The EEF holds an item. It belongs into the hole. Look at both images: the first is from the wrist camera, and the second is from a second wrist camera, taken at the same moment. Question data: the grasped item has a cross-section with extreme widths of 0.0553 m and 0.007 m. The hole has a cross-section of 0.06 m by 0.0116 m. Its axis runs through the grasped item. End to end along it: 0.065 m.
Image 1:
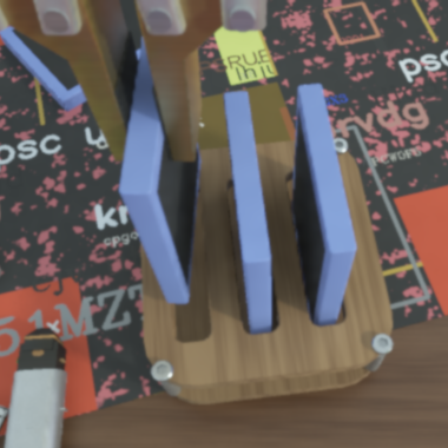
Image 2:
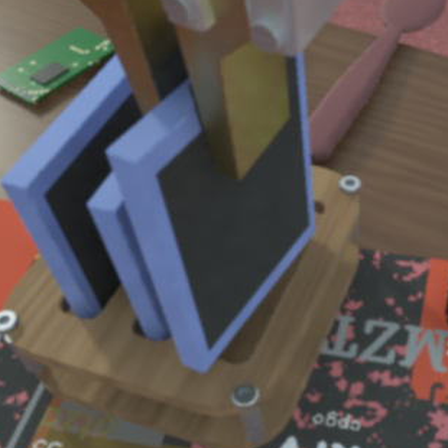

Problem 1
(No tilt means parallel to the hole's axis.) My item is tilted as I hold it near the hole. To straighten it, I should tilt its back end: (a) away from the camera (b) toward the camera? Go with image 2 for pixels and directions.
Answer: b

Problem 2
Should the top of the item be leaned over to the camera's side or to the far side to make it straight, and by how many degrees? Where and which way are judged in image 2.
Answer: To the camera's side, 2.0 degrees.

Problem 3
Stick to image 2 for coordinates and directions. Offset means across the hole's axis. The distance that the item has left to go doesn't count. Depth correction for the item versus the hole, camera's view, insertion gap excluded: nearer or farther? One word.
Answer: farther

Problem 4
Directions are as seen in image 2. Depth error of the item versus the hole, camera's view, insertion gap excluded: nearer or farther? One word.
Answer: nearer

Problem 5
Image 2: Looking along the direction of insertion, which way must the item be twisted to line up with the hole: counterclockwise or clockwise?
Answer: counterclockwise

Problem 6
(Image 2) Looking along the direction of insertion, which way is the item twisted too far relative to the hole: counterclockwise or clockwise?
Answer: clockwise

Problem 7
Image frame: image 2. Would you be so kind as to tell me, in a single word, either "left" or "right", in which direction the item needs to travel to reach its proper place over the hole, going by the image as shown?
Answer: right

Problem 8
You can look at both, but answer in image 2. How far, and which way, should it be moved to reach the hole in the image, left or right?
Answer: 5 mm right

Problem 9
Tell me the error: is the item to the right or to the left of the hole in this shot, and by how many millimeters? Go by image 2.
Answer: To the left, 5 millimeters
